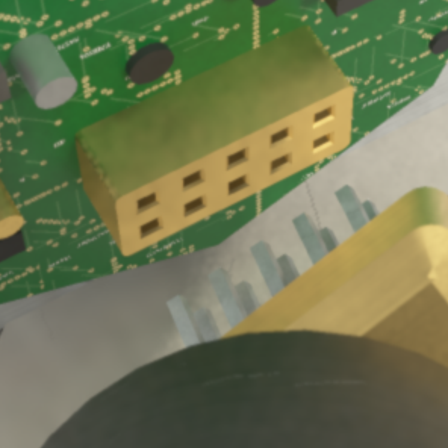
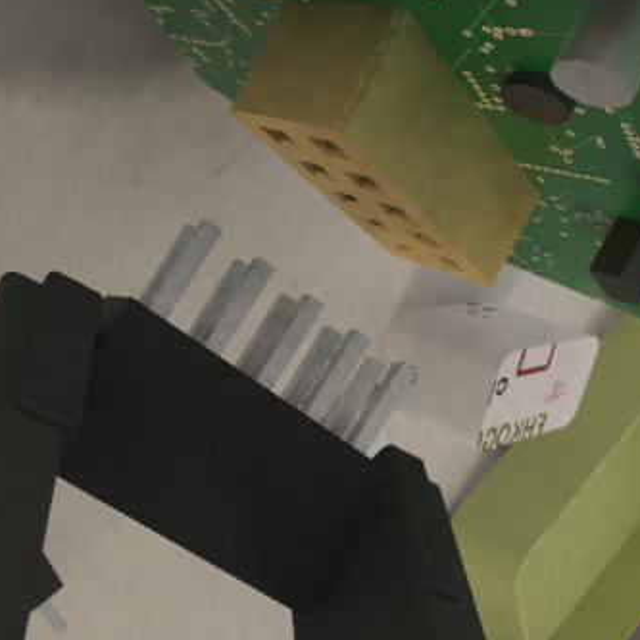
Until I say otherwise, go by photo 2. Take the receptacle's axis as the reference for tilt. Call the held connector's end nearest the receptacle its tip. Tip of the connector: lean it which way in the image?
Left
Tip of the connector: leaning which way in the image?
Right
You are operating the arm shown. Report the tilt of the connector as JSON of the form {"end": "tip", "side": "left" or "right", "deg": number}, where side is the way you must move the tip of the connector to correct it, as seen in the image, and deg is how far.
{"end": "tip", "side": "left", "deg": 4.4}
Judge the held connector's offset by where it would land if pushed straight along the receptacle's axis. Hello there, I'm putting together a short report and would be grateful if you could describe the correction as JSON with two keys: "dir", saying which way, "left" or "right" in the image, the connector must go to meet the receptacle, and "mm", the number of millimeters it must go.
{"dir": "right", "mm": 2.5}
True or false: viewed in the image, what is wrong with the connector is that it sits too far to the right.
False
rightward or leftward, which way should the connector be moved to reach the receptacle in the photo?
rightward
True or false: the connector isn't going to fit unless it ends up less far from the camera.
False
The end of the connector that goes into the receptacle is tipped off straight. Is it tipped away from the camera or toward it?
away
